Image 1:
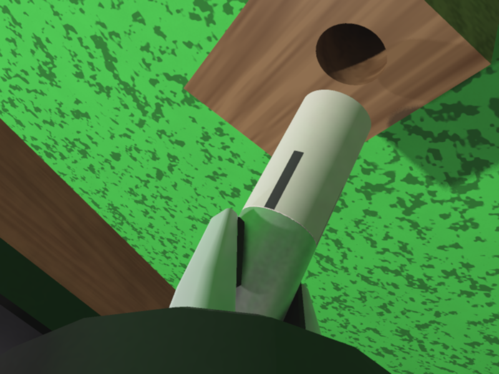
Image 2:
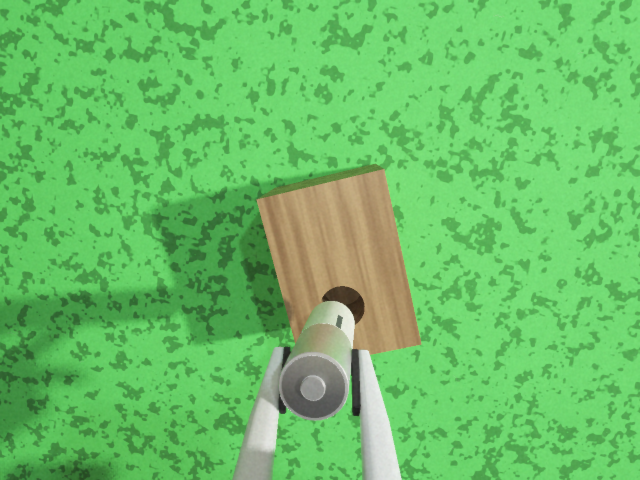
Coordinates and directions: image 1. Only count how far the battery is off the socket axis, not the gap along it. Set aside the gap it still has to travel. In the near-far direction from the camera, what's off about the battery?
It's too far from the camera.

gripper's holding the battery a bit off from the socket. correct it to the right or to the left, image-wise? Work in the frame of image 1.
to the left

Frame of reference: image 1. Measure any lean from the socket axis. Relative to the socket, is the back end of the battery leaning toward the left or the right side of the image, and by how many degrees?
Toward the left side, 2 degrees

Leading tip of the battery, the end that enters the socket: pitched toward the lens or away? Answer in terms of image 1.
Toward the lens

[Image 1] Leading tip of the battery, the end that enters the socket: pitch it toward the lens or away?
Away

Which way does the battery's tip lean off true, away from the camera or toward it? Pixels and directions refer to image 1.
Toward
